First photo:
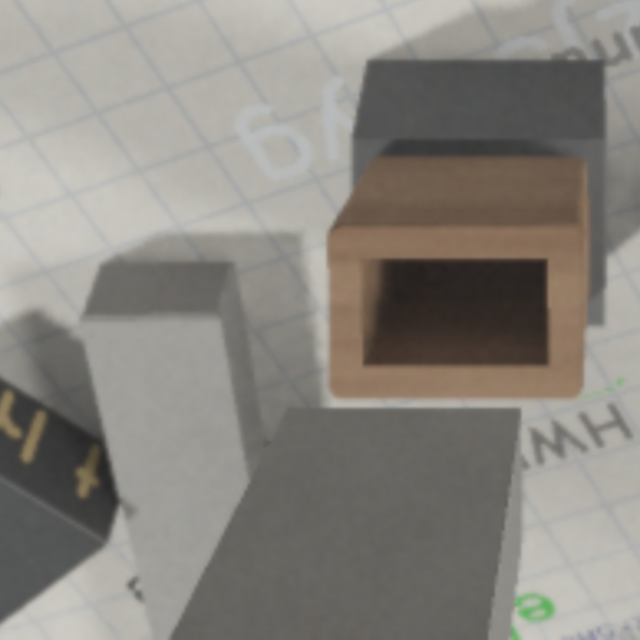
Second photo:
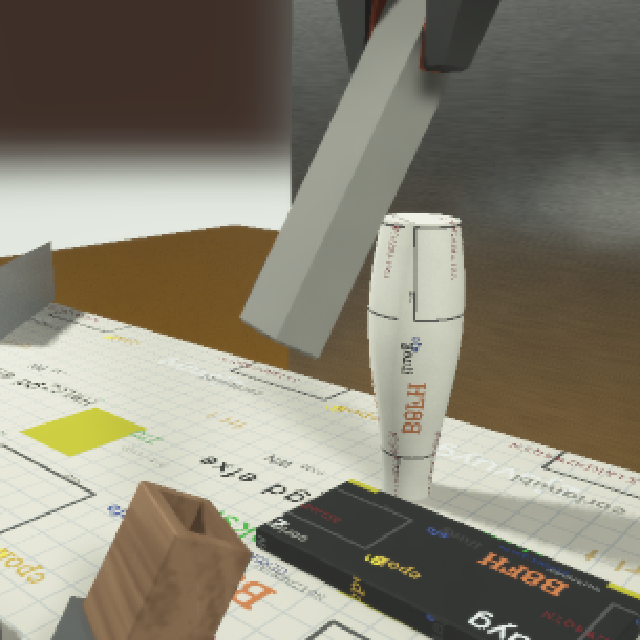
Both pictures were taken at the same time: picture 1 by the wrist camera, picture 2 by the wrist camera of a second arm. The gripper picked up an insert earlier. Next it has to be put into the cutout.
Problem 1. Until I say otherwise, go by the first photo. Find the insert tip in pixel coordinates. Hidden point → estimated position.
[405, 472]
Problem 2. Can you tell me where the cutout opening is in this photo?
[455, 312]
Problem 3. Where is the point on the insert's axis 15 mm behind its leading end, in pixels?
[380, 557]
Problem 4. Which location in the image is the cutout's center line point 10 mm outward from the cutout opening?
[445, 344]
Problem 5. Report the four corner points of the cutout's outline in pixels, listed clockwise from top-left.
[361, 258], [548, 258], [548, 367], [362, 367]
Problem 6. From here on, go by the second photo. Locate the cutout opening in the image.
[195, 515]
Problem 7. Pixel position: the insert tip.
[276, 339]
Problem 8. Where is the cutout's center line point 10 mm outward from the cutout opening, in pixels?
[215, 472]
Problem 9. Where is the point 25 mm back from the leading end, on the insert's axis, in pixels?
[327, 230]
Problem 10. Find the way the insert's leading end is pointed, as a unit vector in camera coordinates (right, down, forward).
[-0.42, 0.91, 0.03]
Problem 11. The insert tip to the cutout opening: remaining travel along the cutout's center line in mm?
41 mm
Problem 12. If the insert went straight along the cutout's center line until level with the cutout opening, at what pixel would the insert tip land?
[194, 514]
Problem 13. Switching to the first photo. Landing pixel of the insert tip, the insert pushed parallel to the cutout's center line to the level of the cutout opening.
[453, 313]
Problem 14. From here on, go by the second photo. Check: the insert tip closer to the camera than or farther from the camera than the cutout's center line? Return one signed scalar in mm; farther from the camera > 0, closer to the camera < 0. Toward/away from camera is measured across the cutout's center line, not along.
0
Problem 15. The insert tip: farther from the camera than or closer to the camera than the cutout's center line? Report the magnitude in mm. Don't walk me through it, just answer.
0 mm
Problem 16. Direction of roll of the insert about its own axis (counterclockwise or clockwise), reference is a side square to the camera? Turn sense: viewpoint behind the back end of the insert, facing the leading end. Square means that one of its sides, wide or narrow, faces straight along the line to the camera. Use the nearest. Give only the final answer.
counterclockwise
